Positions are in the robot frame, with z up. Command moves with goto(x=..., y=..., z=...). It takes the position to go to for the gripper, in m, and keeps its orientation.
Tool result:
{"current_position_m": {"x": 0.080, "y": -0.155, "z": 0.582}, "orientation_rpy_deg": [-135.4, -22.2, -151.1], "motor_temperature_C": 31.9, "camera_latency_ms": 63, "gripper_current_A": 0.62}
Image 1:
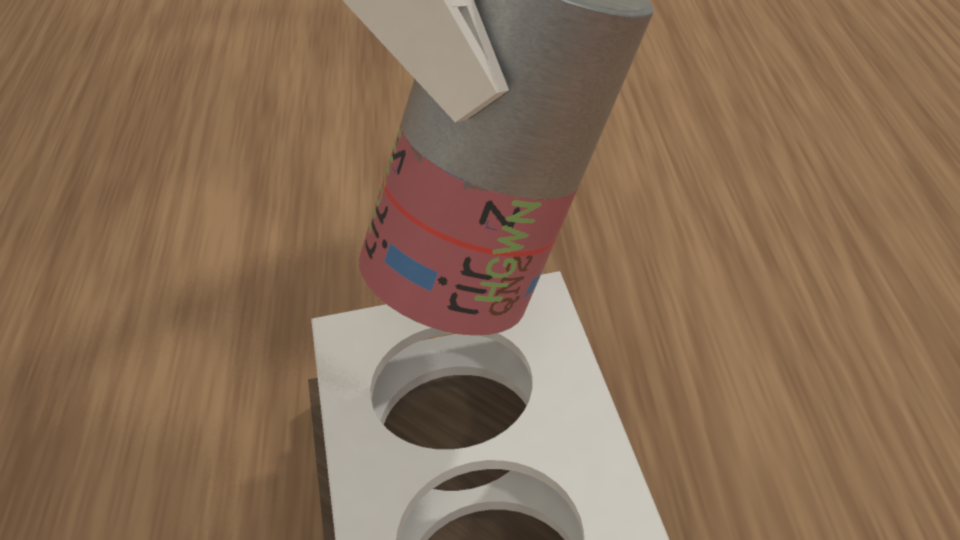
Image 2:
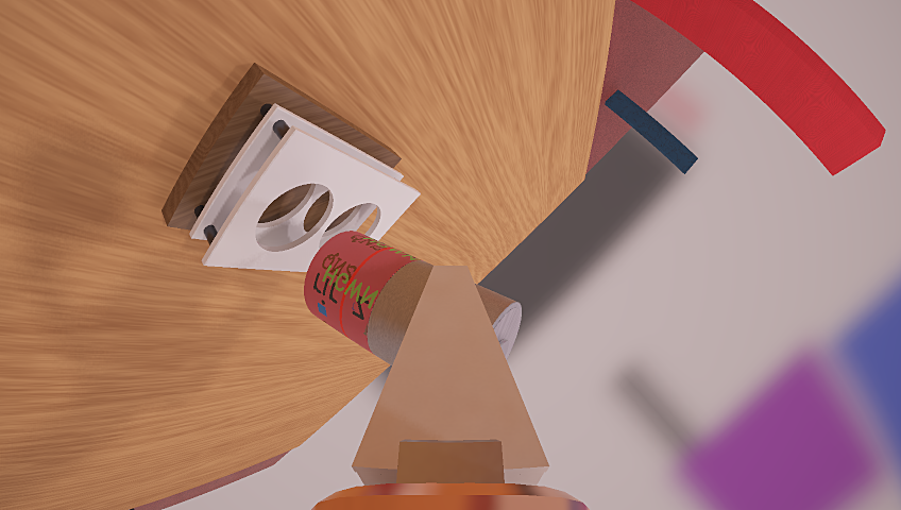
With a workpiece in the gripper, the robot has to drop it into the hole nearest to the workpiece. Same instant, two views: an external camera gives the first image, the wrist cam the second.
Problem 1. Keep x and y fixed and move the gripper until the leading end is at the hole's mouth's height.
goto(x=0.080, y=-0.155, z=0.552)
